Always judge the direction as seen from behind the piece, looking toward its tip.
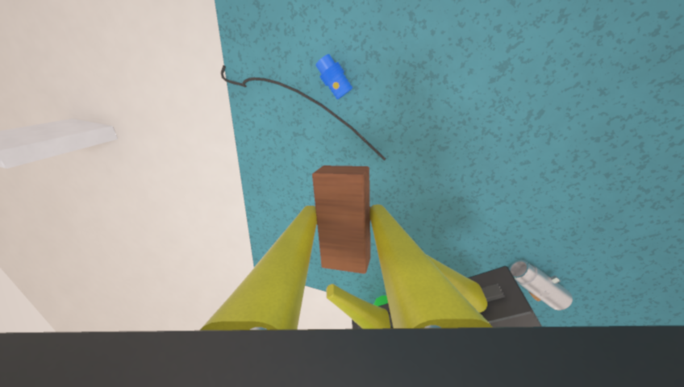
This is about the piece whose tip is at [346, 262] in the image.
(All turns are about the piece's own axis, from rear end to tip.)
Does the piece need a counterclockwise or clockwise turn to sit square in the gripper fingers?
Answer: Counterclockwise
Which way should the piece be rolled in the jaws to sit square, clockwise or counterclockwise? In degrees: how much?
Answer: 16° counterclockwise
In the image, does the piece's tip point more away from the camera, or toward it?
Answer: Away
